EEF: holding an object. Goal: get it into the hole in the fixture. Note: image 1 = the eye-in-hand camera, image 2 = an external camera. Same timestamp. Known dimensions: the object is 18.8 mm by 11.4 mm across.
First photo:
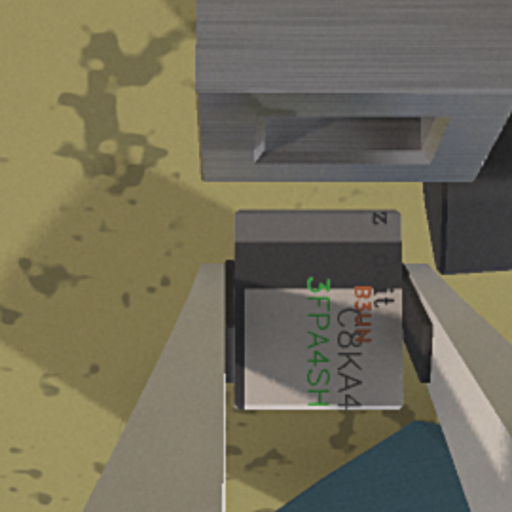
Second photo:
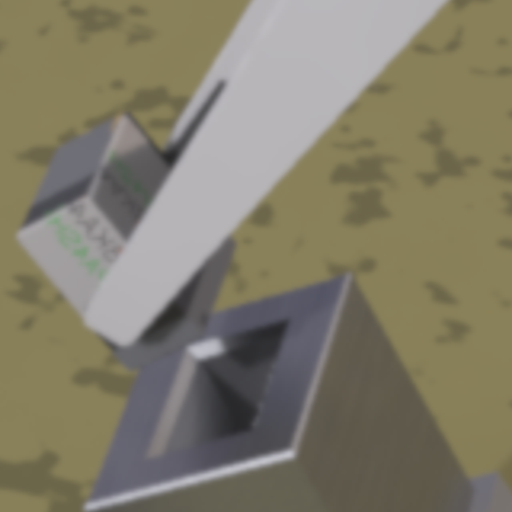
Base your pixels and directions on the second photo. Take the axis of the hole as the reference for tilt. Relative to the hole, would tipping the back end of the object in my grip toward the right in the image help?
Yes

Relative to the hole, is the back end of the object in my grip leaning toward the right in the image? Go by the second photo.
No

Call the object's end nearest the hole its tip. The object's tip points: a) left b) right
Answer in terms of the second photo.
b

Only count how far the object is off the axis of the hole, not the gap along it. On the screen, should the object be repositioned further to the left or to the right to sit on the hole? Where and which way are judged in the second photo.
It should be repositioned further to the left.

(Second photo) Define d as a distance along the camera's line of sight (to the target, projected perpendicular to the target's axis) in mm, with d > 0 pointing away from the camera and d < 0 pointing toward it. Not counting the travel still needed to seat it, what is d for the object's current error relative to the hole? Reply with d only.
4

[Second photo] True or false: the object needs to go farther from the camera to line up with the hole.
False

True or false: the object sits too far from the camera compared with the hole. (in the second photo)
True

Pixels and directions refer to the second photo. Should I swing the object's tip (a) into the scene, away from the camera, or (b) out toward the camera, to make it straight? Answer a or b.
a

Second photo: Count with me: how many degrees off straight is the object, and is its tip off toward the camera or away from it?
5 degrees, toward the camera.

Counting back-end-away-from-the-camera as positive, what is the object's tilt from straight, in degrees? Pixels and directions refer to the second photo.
5 degrees
